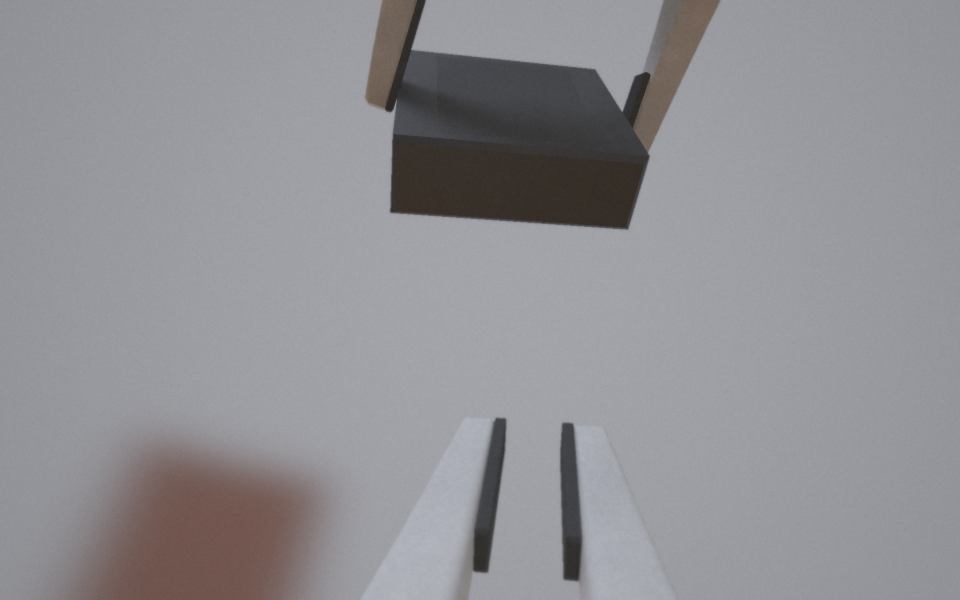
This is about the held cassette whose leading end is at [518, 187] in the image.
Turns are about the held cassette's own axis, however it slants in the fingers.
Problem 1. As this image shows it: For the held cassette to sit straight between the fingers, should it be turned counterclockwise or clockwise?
clockwise
